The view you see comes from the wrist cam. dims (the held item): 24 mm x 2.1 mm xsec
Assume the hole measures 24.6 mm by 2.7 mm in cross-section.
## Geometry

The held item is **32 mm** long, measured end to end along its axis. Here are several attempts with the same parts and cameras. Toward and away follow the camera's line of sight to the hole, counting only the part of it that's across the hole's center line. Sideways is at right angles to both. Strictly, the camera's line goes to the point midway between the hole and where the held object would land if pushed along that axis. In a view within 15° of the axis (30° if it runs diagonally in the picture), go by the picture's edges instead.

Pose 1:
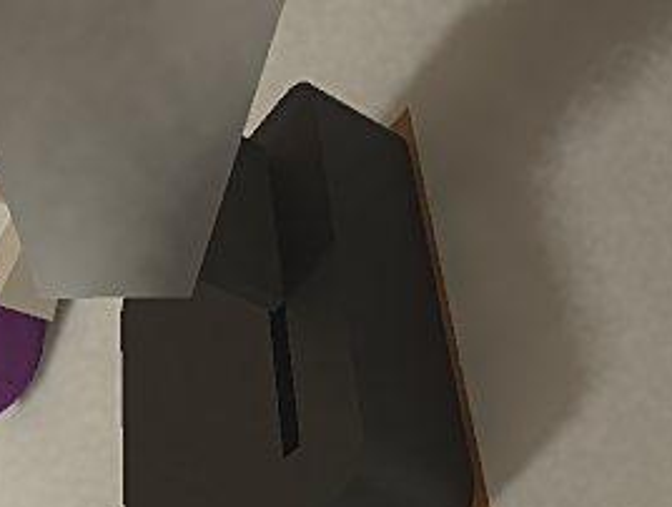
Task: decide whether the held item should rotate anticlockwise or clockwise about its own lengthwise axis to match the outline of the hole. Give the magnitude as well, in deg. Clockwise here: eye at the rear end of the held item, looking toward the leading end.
0°

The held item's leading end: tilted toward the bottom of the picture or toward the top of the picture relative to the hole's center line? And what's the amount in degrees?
up, 1°

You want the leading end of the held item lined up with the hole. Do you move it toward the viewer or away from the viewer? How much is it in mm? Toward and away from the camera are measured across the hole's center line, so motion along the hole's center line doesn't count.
toward, 14.3 mm
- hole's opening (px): (281, 358)

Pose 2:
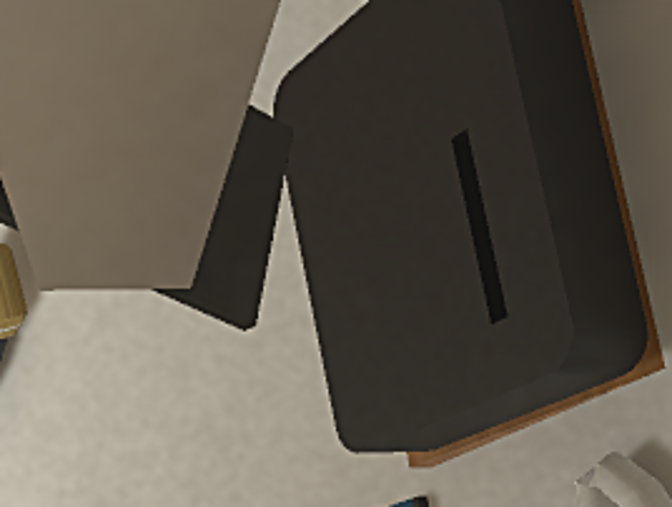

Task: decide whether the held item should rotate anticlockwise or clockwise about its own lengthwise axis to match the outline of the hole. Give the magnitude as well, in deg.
anticlockwise, 8°

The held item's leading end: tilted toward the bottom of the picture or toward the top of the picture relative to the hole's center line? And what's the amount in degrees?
down, 18°

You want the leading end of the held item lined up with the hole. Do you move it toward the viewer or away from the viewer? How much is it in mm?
toward, 1.1 mm
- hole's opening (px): (479, 226)

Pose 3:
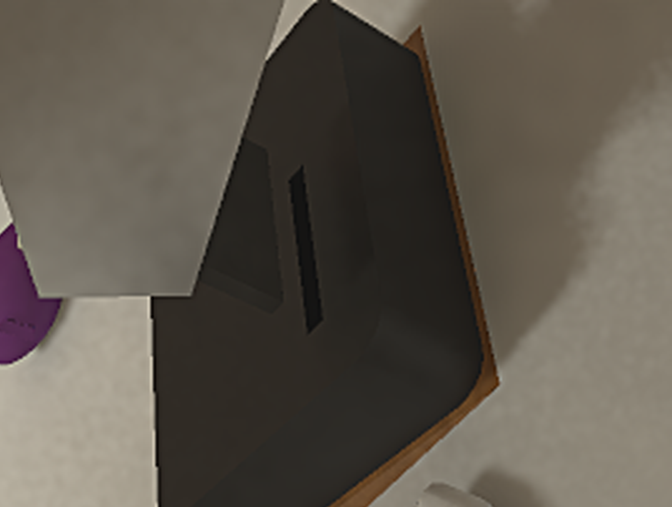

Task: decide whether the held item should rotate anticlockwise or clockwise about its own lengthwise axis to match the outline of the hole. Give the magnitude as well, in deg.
0°

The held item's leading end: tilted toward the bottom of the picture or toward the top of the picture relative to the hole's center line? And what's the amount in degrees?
0°

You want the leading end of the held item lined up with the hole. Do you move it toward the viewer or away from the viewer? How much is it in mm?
0.0 mm
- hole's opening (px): (305, 246)

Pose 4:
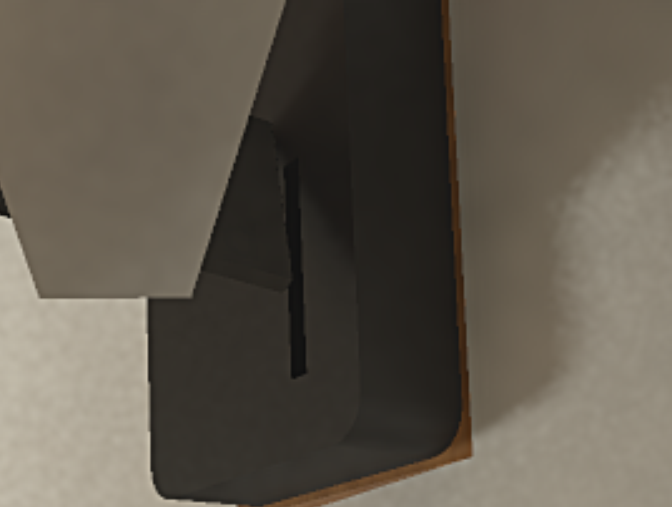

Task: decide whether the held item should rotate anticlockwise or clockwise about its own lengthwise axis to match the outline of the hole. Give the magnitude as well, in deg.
clockwise, 21°

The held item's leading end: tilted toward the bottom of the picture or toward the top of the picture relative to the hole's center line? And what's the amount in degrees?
down, 3°

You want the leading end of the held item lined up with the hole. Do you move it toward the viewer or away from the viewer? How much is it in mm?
toward, 2.6 mm
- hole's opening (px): (294, 268)

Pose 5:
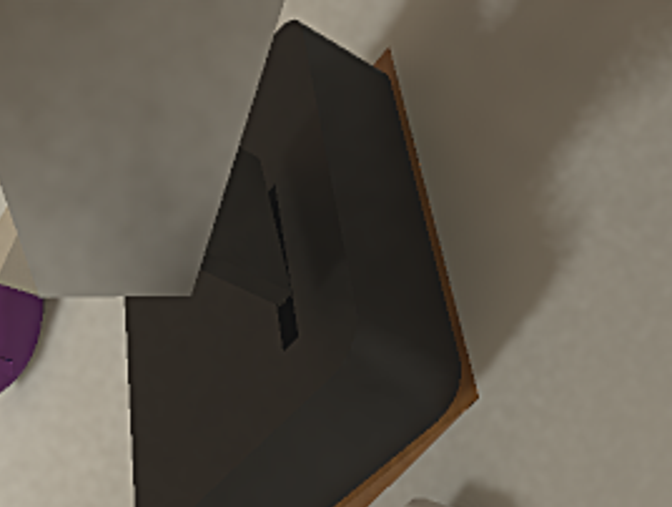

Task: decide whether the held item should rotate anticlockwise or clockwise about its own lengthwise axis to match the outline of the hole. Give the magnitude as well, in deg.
clockwise, 4°

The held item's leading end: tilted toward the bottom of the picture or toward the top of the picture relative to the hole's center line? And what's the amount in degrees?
0°
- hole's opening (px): (278, 264)

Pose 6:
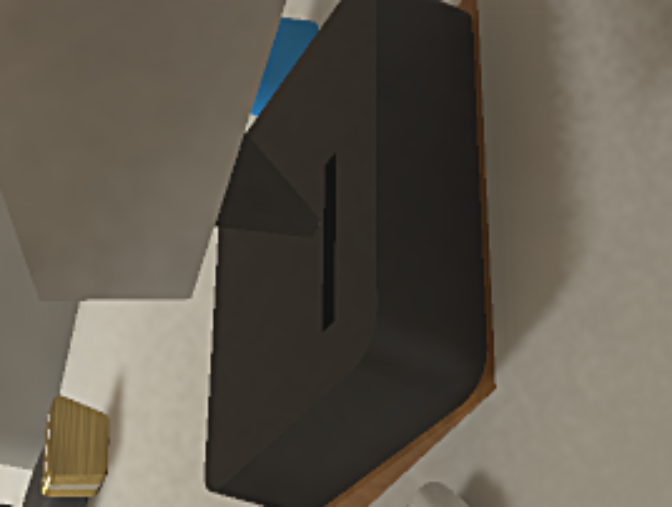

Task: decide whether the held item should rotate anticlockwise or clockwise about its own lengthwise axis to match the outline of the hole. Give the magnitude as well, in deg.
clockwise, 27°

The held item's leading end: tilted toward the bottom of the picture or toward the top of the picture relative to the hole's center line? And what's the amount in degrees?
up, 10°

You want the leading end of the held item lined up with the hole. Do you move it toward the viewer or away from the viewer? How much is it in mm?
away, 4.5 mm
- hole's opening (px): (329, 239)

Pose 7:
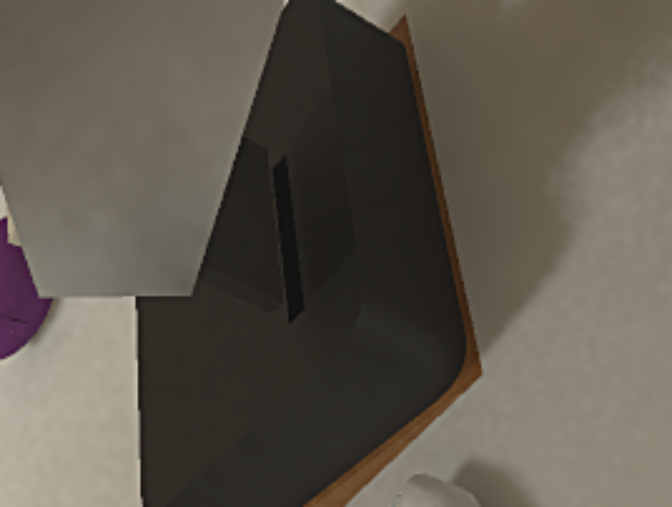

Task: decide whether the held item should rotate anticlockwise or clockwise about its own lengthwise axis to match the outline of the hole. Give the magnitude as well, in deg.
0°

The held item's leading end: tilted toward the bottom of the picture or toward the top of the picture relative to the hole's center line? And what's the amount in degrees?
0°

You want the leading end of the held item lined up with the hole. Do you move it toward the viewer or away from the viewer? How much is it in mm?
0.0 mm
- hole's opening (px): (287, 235)
